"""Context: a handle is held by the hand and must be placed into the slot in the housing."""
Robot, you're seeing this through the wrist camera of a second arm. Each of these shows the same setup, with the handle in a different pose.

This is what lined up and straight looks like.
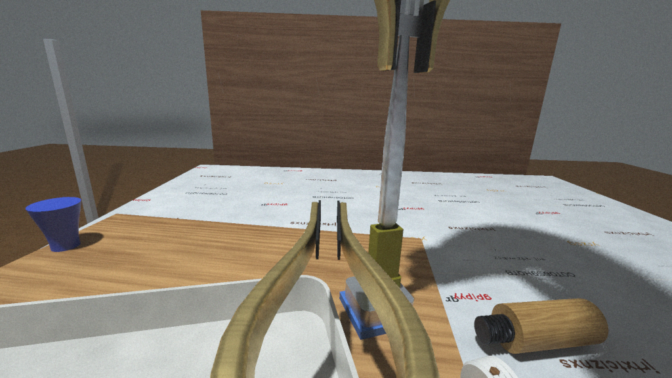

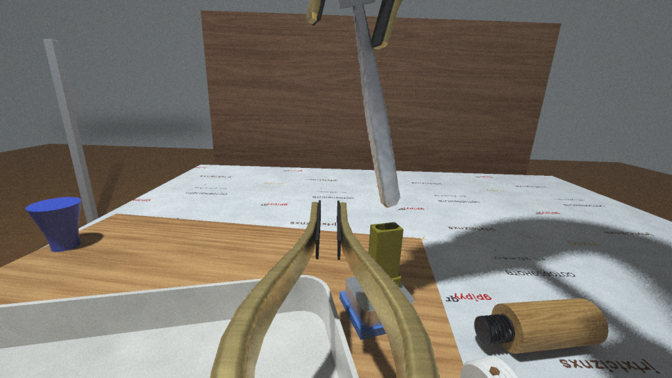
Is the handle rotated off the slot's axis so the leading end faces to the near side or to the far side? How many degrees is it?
Far side, 7°

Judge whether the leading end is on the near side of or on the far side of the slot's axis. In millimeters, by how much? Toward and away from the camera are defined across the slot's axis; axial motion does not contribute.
Near side, 0.7 mm

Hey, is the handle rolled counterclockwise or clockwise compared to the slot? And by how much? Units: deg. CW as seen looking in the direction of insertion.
0°

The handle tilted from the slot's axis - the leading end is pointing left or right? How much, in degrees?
Right, 13°

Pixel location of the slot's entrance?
[386, 226]

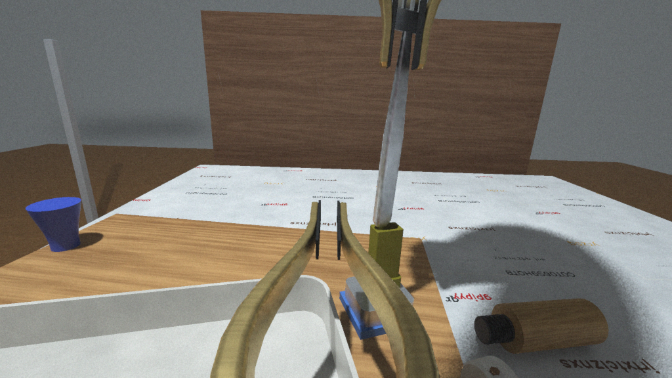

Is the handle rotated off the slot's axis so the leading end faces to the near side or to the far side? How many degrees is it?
0°

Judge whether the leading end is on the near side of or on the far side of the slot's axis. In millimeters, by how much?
Near side, 2.7 mm

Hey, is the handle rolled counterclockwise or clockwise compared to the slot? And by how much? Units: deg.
Counterclockwise, 9°

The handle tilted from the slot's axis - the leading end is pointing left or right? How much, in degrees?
Left, 3°

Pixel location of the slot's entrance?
[386, 226]

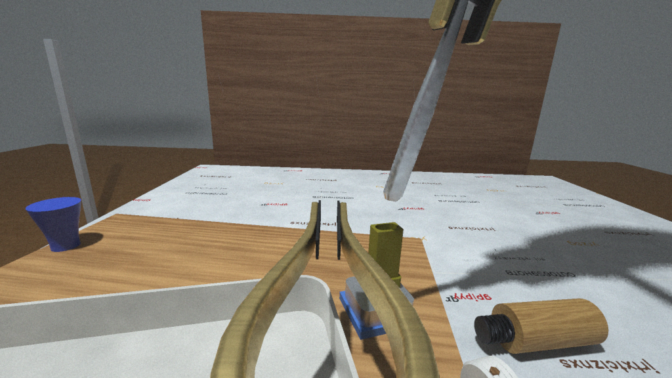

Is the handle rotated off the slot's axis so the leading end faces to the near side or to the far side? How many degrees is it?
Near side, 4°

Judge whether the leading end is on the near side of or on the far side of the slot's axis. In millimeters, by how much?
Near side, 6.4 mm

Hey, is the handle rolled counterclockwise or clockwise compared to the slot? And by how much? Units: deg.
0°

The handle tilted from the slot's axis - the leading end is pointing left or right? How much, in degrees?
Left, 14°

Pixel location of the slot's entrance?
[386, 226]

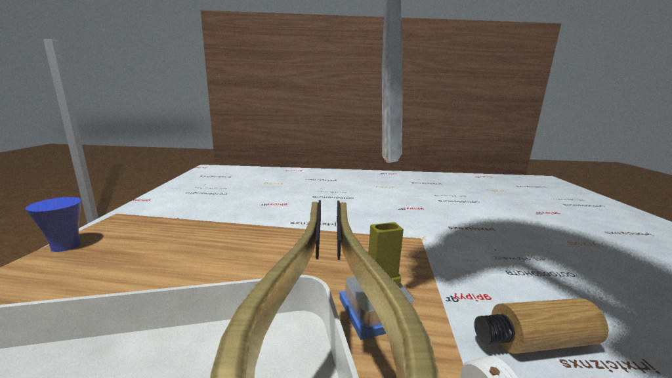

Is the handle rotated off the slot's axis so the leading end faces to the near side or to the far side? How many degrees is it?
Far side, 3°

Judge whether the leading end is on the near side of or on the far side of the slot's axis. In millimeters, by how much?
Far side, 2.7 mm

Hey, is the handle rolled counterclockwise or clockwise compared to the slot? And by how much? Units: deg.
Counterclockwise, 10°

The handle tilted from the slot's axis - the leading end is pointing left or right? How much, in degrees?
Right, 5°

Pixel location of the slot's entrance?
[386, 226]

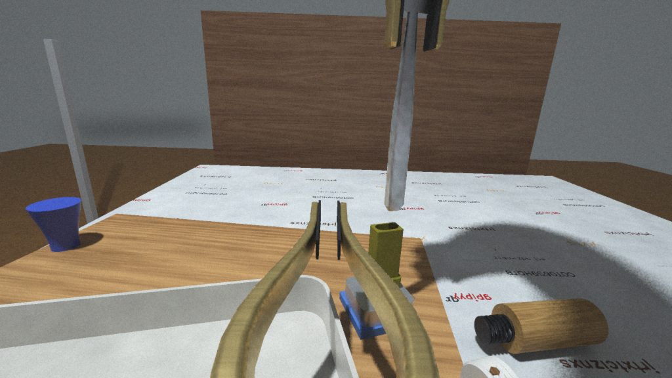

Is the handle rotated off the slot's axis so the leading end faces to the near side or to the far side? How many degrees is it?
0°

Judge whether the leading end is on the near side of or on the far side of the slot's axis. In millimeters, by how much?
Far side, 1.6 mm

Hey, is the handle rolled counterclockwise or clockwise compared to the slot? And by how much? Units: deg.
Clockwise, 2°

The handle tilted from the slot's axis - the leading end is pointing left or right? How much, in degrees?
0°

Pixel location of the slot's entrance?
[386, 226]
